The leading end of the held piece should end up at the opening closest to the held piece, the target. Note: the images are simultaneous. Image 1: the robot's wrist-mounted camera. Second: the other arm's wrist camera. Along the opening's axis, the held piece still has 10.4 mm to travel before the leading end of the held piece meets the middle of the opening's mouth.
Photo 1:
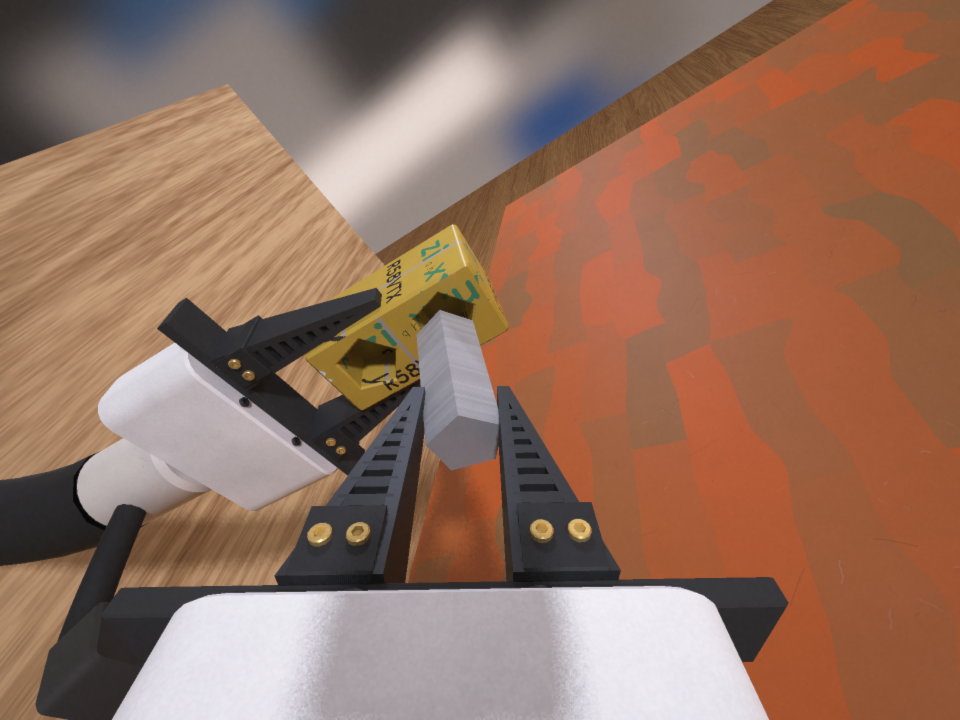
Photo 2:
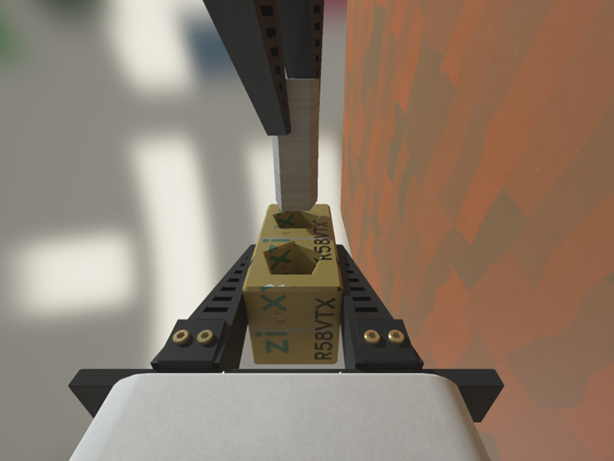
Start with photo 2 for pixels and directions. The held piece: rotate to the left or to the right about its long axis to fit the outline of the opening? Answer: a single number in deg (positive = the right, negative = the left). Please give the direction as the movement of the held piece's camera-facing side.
0
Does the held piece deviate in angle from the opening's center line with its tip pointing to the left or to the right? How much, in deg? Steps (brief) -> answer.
Tip at (296, 203)
50 mm back along its center line: (294, 111)
If it were straight, that would be at (294, 111)
The difference has a component of 0.0 px to the right
At about 1.99 px/mm, that's 0.0 / 1.99 = 0.0 mm
Its rear end leans asin(0.0 / 50) = 0° that way
Answer: 0°
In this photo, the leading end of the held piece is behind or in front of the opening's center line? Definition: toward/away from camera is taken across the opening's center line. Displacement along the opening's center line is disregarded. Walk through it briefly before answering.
Photo 2: tip at (296, 203), opening at (296, 218)
Photo 1: tip at (446, 335), opening at (446, 321)
Let g be the gap along the axis, d the offset away from photo 2's camera, and s the offset to the right in photo 2
s ≈ 0.2 mm
In photo 2 it looks 8.9 mm out along the axis: 0.9 g + 0.45 d = 8.9
In photo 1 it looks -0.9 mm across the axis (right is positive): 0.91 d + 0.42 s = -0.9
Solving: g = 10.4 mm, d = -1.1 mm
Answer: In front
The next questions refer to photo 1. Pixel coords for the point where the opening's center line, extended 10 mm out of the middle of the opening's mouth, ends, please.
(448, 333)
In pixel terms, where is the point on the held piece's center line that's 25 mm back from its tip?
(453, 369)
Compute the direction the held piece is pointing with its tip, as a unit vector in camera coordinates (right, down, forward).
[-0.17, -0.59, 0.79]
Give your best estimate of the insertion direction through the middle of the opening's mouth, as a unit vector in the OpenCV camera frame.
[-0.17, -0.59, 0.79]
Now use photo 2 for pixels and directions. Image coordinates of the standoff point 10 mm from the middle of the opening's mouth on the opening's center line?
(296, 203)
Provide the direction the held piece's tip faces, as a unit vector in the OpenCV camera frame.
[0.00, 0.88, 0.48]
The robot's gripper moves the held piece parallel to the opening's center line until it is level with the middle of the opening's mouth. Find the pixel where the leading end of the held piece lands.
(296, 219)
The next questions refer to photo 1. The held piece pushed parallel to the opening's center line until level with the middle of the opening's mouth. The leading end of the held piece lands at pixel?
(444, 323)
